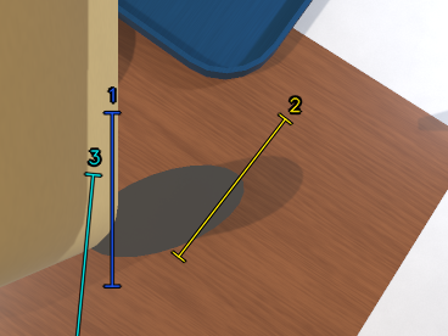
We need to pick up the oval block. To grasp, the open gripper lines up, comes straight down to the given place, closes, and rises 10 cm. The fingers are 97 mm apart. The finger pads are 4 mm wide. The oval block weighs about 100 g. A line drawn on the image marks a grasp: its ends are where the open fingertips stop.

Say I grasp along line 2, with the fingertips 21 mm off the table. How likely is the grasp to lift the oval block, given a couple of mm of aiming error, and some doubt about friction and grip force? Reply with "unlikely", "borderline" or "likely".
unlikely
